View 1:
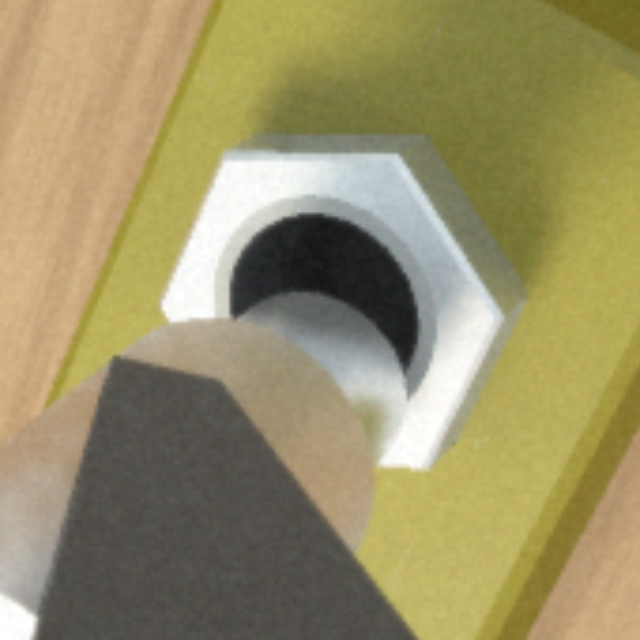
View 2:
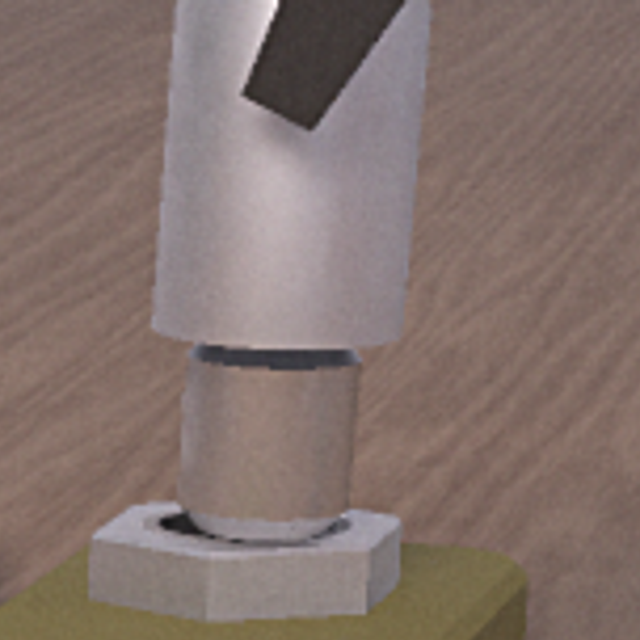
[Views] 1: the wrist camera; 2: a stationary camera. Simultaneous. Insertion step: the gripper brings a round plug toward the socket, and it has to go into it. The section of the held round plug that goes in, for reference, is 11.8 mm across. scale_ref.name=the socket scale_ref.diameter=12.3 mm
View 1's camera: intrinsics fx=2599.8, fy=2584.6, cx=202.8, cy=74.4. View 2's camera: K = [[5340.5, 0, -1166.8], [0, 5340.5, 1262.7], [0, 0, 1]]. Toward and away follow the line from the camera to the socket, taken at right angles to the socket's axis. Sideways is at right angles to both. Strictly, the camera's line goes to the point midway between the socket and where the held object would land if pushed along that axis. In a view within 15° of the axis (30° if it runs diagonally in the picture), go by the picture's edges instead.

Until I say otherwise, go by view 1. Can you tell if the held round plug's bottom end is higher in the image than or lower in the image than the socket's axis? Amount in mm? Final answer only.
lower, 3.0 mm
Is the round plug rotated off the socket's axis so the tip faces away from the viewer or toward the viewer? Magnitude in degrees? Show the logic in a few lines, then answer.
If it were straight, the round plug would be seen about 31° from end-on
It's seen about 30° from end-on
Its rear end leans 31 - 30 = 1° toward the viewer, so its tip points away from the viewer
So: away, 1°
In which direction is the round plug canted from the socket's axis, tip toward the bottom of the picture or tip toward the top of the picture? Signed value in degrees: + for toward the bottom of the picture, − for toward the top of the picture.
-2
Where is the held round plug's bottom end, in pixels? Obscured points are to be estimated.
(323, 376)
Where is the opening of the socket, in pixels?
(322, 312)
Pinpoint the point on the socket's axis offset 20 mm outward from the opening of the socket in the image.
(171, 425)
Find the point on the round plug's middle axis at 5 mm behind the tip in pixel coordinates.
(291, 405)
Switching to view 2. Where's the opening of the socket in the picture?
(246, 524)
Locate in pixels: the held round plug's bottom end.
(260, 529)
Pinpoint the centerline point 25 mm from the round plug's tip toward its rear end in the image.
(289, 170)
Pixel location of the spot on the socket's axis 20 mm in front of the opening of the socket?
(258, 240)
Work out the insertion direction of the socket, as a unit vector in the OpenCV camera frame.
[0.04, 0.95, 0.31]
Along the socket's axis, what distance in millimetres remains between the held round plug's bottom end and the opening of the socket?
0.3 mm
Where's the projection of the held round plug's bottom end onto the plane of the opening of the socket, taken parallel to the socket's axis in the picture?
(259, 534)
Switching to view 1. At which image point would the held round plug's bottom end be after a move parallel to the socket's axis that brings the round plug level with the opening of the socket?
(325, 375)
